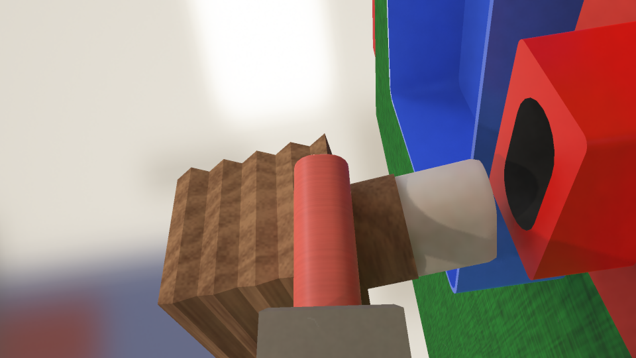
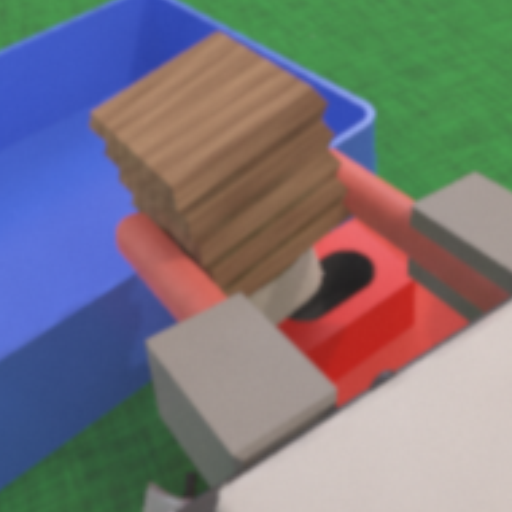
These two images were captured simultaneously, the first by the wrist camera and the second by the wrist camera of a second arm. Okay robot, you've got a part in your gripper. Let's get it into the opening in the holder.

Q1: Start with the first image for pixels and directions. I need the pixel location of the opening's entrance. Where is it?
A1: [525, 167]
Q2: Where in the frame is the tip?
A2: [486, 210]
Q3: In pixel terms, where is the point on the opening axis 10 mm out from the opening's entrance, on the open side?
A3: [475, 175]
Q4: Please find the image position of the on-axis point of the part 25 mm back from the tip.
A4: [377, 235]
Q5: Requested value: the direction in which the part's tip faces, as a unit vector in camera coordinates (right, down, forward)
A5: [0.96, -0.23, -0.14]
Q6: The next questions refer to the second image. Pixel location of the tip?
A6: [274, 297]
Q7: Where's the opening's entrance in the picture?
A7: [326, 283]
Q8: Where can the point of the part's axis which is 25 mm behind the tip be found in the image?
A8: [251, 237]
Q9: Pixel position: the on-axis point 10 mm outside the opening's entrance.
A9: [323, 259]
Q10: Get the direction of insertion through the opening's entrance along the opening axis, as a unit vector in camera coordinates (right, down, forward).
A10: [0.11, 0.76, 0.64]
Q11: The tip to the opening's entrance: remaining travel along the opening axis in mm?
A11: 5.0 mm
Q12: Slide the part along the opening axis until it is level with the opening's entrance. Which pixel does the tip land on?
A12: [276, 309]
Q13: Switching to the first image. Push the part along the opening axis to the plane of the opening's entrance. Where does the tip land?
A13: [509, 207]
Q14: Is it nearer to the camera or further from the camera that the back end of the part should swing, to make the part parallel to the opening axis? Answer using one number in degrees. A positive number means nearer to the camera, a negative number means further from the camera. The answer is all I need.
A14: 7
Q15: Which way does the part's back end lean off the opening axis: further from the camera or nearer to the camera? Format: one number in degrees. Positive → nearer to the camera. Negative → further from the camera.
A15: -7
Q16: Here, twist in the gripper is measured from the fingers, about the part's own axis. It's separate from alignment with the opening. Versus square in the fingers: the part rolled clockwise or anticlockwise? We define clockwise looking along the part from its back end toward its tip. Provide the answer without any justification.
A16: Anticlockwise
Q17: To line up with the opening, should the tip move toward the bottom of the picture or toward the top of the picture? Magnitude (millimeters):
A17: Up, 7.7 mm
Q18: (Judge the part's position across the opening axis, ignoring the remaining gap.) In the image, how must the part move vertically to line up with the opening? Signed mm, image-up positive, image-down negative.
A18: +7.7 mm
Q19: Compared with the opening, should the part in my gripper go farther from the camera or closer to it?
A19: It should go closer to the camera.
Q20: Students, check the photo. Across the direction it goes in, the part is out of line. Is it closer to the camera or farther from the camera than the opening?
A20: Farther
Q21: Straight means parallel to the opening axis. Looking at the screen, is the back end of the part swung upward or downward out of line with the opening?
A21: downward
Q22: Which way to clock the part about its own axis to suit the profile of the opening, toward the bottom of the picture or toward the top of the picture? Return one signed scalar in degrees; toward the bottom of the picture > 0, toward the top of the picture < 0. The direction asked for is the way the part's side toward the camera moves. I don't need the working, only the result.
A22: 2
